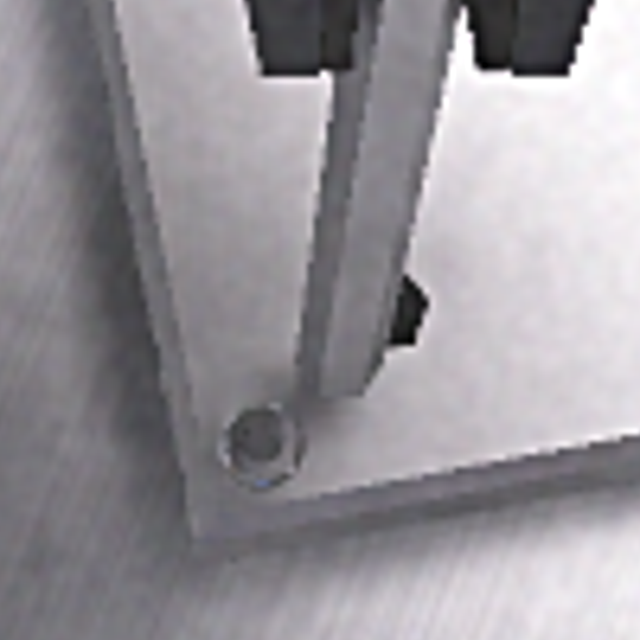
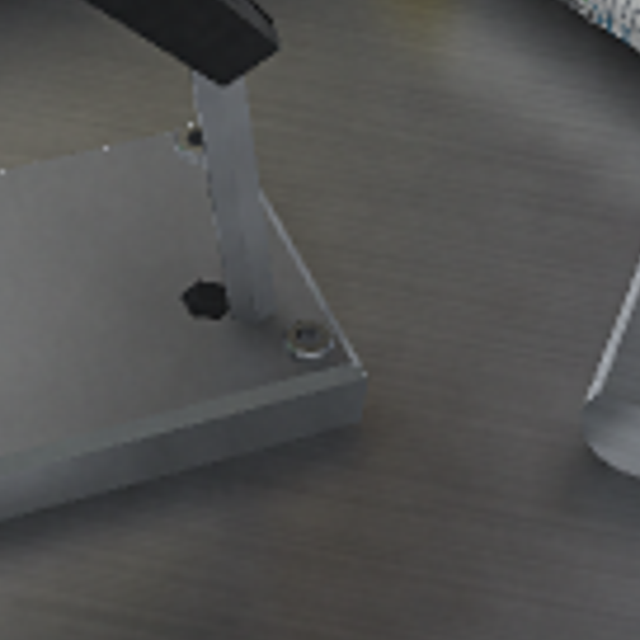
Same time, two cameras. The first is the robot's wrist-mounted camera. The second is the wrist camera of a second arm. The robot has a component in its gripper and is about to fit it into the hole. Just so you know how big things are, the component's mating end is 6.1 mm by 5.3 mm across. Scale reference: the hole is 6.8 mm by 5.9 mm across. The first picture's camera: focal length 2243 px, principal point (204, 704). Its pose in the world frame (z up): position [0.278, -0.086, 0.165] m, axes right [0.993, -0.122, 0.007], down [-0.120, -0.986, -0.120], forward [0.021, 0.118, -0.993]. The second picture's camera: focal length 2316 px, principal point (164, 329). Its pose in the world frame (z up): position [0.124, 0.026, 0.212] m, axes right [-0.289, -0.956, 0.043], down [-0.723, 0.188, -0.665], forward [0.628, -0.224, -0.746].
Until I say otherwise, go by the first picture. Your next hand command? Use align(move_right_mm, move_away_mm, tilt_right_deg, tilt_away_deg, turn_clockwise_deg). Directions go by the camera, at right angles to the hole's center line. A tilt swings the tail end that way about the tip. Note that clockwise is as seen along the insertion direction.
align(2.0, 5.2, 2, -10, -11)
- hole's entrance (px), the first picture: (383, 308)
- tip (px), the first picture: (338, 364)
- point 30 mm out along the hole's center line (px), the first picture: (428, 154)
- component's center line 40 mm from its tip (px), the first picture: (398, 35)
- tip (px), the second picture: (252, 307)
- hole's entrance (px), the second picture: (208, 300)
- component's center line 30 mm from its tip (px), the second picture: (224, 123)
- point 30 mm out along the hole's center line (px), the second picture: (224, 113)
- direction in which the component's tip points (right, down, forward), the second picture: [0.13, 0.65, 0.75]
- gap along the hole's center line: 2 mm
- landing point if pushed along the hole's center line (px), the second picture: (251, 316)
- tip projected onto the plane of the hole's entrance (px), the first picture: (337, 371)
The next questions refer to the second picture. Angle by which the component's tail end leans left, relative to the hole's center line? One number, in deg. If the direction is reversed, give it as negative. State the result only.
9.7
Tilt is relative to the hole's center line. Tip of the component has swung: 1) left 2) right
2
